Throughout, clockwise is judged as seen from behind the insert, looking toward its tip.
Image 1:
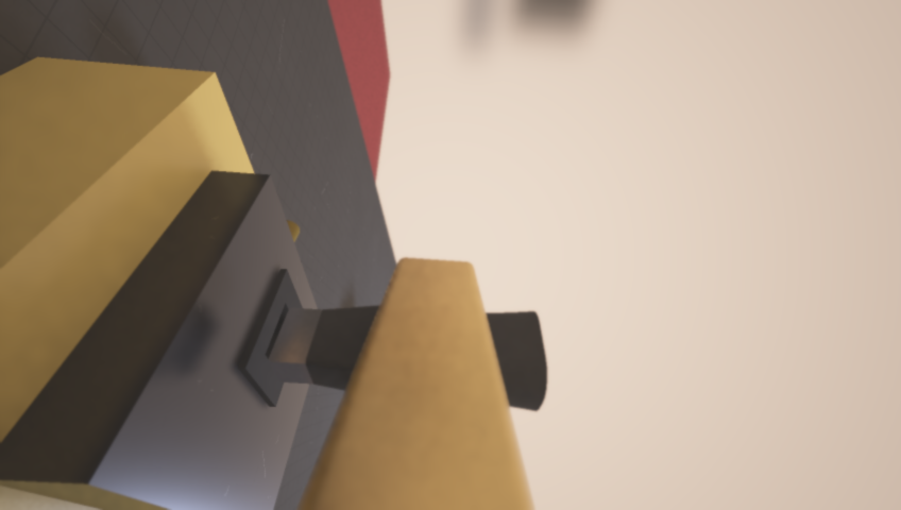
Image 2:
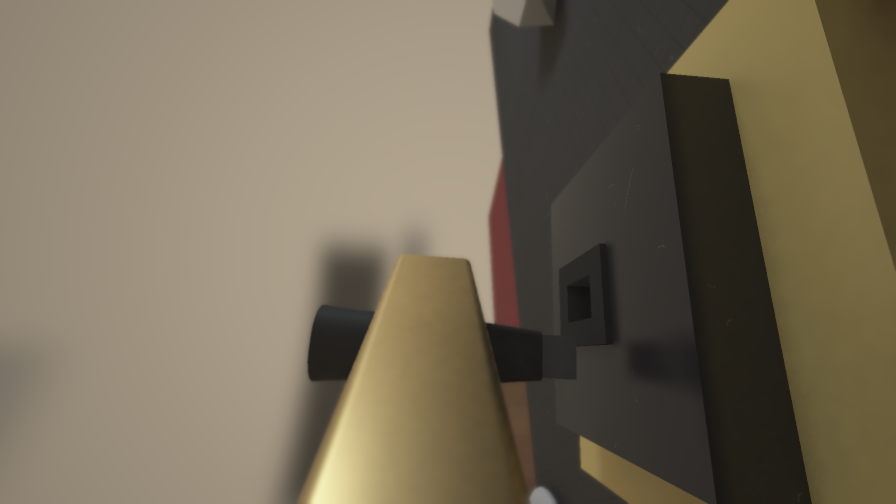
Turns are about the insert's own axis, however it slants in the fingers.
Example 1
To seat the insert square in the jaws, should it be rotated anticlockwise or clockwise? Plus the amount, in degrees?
29° clockwise
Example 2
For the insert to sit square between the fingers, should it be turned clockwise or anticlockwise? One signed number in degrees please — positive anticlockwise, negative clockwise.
-29
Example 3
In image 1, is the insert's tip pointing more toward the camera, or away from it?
away
